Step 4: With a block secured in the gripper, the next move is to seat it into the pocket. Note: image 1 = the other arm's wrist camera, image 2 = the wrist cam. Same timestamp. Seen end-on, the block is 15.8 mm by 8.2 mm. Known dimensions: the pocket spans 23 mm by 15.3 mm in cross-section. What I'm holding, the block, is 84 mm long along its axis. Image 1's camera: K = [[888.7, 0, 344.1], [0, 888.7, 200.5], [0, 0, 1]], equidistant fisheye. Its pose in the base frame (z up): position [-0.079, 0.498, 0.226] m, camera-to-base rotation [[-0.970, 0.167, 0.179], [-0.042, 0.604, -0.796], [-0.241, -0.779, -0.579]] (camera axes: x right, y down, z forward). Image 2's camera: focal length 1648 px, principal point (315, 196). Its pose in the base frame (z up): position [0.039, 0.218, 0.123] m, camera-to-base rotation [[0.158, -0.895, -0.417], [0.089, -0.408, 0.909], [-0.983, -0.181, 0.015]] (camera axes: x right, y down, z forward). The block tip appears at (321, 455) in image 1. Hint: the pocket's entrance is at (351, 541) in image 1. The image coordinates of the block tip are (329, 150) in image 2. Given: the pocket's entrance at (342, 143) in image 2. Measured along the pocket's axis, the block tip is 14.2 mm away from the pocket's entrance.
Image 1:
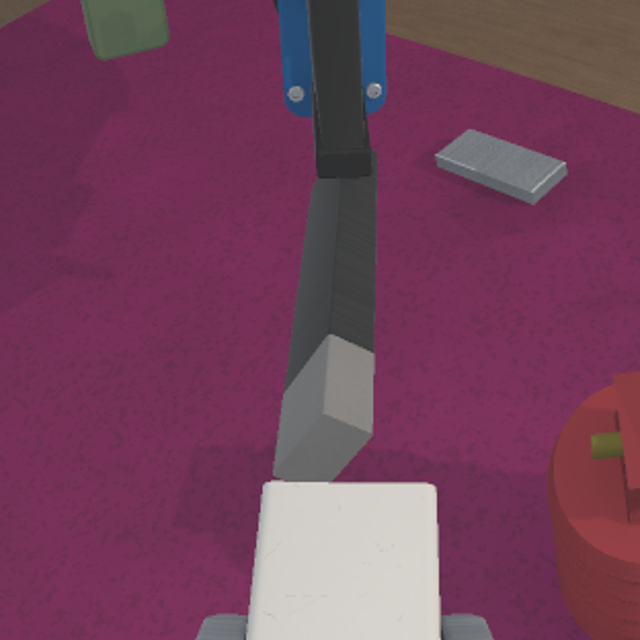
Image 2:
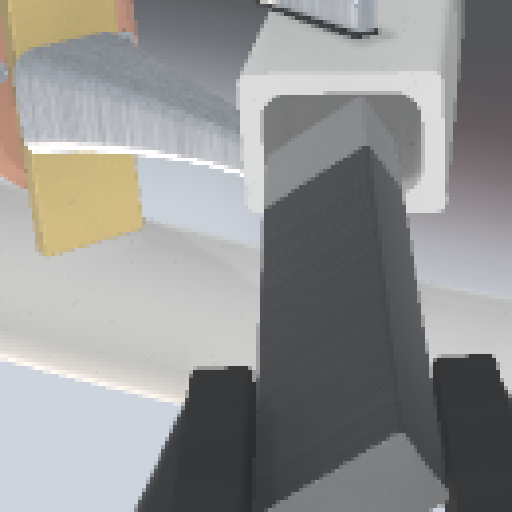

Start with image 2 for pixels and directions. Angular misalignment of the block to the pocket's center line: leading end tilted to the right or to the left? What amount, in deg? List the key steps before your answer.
Leading end at (329, 150)
50 mm back along its center line: (340, 326)
If it were straight, that would be at (281, 328)
The difference has a component of 56.5 px to the right
At about 9.45 px/mm, that's 56.5 / 9.45 = 6.0 mm
Its back end leans asin(6.0 / 50) = 7° that way, so its leading end points to the left
Final answer: 7 degrees left

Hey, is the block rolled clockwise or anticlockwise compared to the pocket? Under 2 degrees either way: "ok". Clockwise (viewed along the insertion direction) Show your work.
Across its leading end, its midline runs from (281, 181) to (379, 118)
Matched to the pocket, that would run from (270, 153) to (389, 146)
So it's rolled about 31° anticlockwise
Final answer: Anticlockwise

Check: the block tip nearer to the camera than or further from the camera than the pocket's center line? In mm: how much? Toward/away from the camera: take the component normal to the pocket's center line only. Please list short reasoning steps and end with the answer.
Image 2: leading end at (329, 150), pocket at (342, 143)
Image 1: leading end at (321, 455), pocket at (351, 541)
Let g be the gap along the axis, d the offset away from image 2's camera, and s the offset to the right in image 2
s ≈ -1.5 mm
In image 2 it looks 1.2 mm out along the axis: 0.39 g + 0.92 d + 0.01 s = 1.2
In image 1 it looks 12.3 mm out along the axis: 0.87 g + 0.16 d - 0.47 s = 12.3
Solving: g = 14.2 mm, d = -4.7 mm
Final answer: 4.7 mm nearer

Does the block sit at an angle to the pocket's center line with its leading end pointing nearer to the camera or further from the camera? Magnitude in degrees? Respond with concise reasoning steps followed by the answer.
If it were straight, the block would be seen about 23° from end-on
It's seen about 22° from end-on
Its back end leans 23 - 22 = 1° nearer to the camera, so its leading end points further from the camera
Final answer: 1 degree further

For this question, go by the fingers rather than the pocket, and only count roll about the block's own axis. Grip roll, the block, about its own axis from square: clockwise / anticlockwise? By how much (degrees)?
31 degrees anticlockwise
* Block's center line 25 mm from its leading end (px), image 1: (330, 344)
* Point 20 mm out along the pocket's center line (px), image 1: (355, 425)
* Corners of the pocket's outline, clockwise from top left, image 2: (259, 94), (421, 92), (424, 192), (266, 193)
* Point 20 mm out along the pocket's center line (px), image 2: (327, 200)
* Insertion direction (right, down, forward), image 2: [0.11, -0.40, 0.91]
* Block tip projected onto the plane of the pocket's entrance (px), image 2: (340, 112)
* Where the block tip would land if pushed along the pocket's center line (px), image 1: (315, 539)

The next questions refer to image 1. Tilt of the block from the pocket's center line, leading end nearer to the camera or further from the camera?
Nearer

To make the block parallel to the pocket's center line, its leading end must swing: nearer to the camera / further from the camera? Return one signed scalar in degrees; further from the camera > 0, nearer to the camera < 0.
7

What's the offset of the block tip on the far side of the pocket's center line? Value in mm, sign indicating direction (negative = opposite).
0.2
